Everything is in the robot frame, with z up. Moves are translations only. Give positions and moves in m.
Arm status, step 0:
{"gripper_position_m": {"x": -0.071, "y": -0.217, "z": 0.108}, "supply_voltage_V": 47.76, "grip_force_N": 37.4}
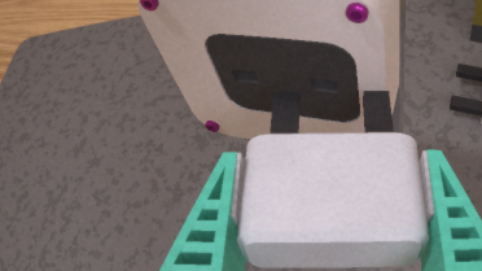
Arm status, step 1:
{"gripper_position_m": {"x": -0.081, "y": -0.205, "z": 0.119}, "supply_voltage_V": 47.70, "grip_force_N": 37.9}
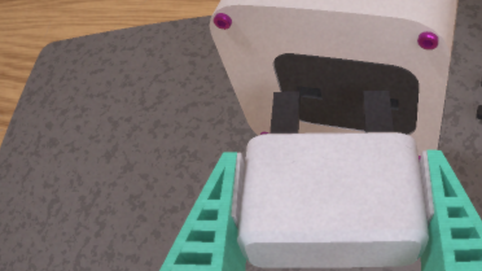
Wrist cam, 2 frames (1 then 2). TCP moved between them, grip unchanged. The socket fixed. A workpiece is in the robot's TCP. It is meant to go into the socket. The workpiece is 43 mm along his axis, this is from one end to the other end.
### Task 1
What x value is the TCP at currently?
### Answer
-0.081 m
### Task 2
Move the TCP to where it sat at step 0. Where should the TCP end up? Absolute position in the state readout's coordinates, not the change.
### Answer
{"x": -0.071, "y": -0.217, "z": 0.108}
